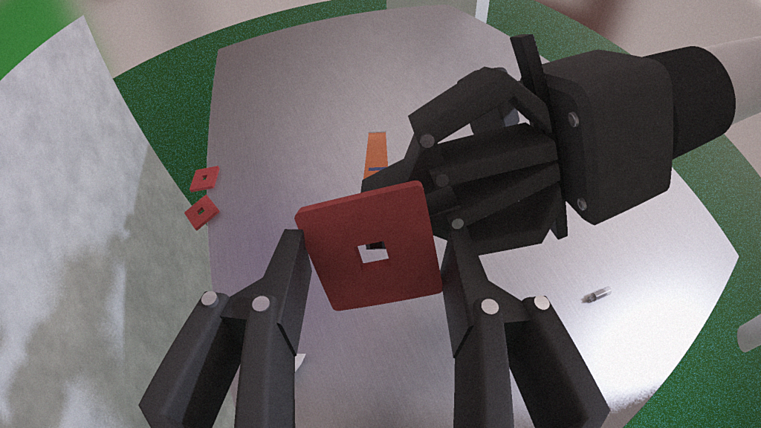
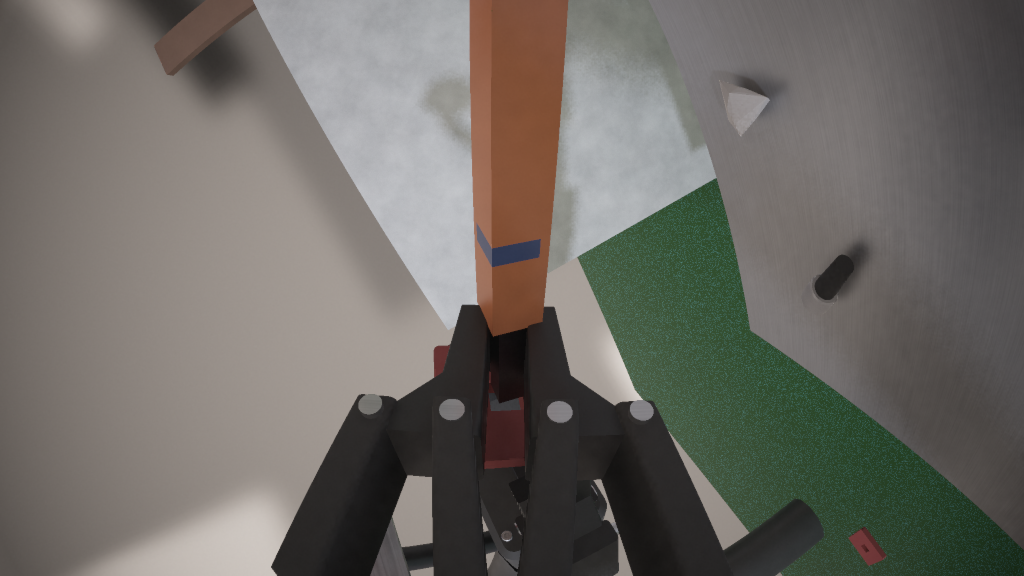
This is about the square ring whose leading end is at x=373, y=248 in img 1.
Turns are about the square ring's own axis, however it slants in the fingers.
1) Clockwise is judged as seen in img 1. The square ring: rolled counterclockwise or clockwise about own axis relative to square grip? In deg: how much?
counterclockwise, 15°
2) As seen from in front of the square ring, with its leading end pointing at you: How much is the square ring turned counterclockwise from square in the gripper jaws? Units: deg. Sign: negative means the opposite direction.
-15
